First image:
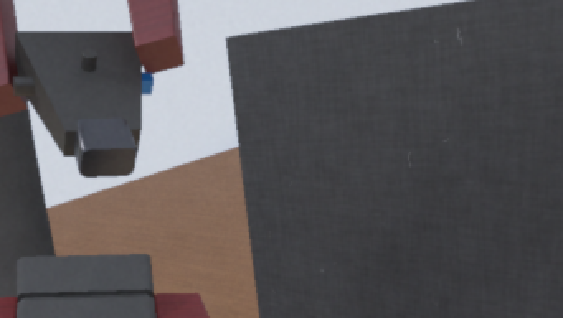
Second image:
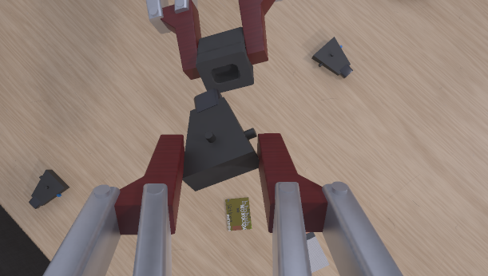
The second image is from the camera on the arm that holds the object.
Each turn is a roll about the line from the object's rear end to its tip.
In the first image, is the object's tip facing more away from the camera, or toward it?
Toward
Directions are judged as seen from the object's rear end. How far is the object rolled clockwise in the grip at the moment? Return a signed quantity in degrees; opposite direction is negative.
-23
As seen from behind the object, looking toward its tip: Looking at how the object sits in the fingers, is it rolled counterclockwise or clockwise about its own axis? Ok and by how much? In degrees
23° counterclockwise
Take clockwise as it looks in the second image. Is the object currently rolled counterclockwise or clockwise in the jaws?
Counterclockwise
